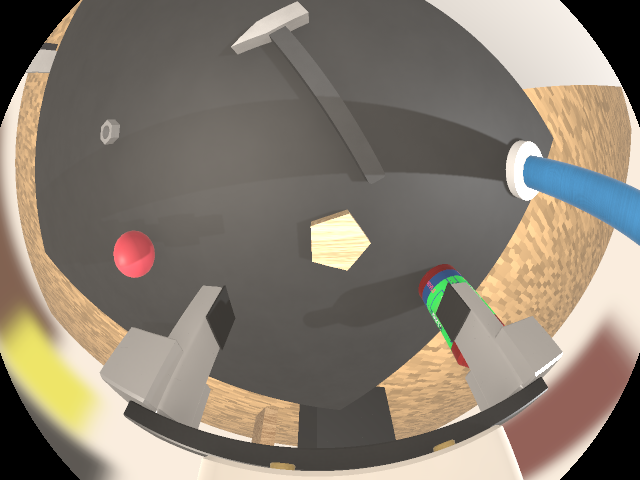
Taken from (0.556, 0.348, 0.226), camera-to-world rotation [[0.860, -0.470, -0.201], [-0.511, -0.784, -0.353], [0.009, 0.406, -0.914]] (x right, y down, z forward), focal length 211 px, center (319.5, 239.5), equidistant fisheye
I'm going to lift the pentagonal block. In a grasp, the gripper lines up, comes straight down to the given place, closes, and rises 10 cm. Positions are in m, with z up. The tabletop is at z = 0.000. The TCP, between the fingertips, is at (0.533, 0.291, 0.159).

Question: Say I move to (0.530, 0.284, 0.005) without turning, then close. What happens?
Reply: It slips out as the fingers close.

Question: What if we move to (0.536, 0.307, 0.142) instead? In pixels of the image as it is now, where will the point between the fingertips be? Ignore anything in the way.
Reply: (326, 256)

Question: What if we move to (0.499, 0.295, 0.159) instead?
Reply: (272, 327)

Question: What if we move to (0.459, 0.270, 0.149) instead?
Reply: (252, 356)

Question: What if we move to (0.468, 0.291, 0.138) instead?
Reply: (244, 320)

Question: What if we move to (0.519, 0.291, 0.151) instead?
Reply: (314, 306)

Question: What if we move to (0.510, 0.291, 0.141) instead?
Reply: (298, 301)

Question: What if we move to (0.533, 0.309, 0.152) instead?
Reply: (319, 267)
